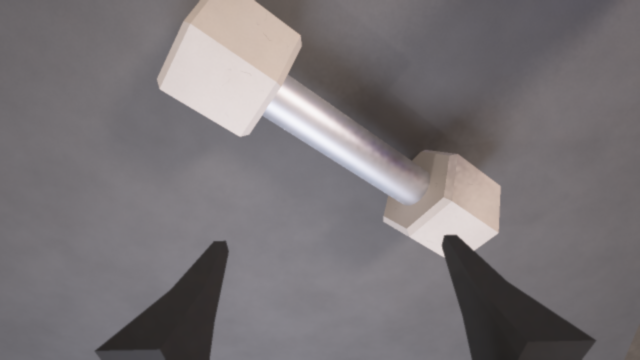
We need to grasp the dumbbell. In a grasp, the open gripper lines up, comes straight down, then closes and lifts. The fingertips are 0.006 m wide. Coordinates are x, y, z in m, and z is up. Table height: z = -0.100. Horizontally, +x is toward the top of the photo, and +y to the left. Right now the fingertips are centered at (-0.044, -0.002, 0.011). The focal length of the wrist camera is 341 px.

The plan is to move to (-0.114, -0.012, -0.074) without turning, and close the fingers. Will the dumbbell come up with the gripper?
No
